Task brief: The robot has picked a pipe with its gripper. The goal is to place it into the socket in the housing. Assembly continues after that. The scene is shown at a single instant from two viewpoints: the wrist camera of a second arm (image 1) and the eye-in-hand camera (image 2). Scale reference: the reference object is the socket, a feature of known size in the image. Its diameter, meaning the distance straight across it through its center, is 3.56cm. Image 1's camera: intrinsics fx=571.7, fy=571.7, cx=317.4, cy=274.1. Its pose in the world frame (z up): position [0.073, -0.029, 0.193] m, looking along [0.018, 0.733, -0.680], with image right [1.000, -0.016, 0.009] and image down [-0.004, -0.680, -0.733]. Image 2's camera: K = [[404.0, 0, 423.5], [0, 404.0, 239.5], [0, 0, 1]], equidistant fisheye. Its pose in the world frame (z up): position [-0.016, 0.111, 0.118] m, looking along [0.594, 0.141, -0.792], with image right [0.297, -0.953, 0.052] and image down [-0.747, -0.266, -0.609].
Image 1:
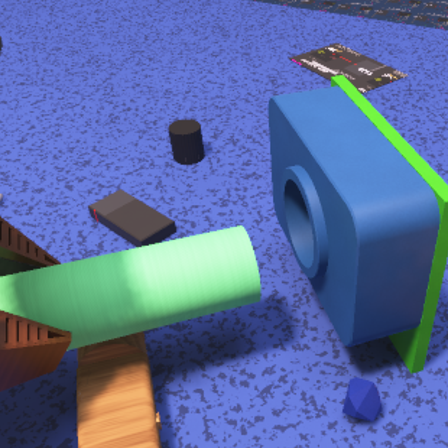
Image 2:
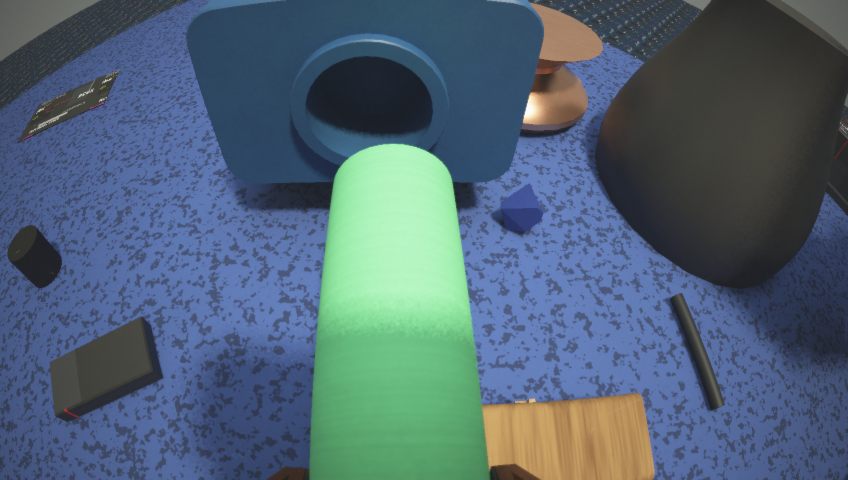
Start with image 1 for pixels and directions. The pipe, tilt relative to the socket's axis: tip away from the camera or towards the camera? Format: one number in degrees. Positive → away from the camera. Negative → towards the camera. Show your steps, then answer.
If it were straight, the pipe would be seen about 81° from end-on
It's seen about 80° from end-on
Its rear end leans 81 - 80 = 1° towards the camera, so its tip points away from the camera
Answer: 1

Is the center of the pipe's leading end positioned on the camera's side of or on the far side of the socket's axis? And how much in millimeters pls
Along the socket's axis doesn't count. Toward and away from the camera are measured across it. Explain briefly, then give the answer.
Image 1: tip at (249,263), socket at (298,224)
Image 2: tip at (392,191), socket at (368,112)
Let g be the gap along the axis, d the offset away from image 1's camera, and s the offset downward in image 1
s ≈ 10.9 mm
In image 1 it looks 21.7 mm out along the axis: 0.97 g + 0.25 d - 0.01 s = 21.7
In image 2 it looks 8.0 mm across the axis (right is positive): -0.67 d + 0.74 s = 8.0
Solving: g = 22.5 mm, d = 0.1 mm
Answer: 0.1 mm to the far side

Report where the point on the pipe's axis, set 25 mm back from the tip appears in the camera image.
(184,279)

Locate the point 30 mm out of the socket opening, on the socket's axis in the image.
(223,240)

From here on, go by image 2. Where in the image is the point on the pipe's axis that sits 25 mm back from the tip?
(393,274)

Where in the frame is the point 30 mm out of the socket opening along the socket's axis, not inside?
(361,189)

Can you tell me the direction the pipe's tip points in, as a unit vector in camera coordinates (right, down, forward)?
[-0.06, -0.78, 0.62]

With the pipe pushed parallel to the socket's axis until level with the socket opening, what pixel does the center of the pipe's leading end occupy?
(393,136)

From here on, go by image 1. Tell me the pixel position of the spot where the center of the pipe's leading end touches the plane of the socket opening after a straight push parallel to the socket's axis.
(304,251)
